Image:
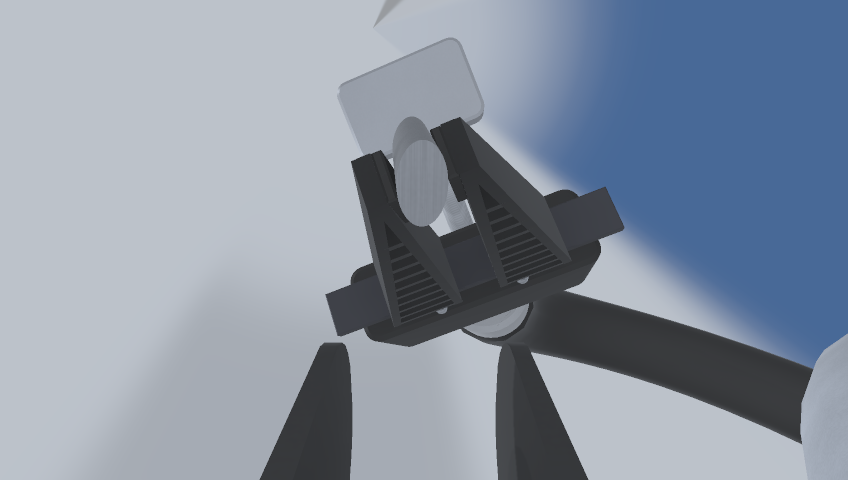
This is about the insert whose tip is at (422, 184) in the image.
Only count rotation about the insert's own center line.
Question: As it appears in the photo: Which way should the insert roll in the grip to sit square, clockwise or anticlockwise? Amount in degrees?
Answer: Anticlockwise, 22°
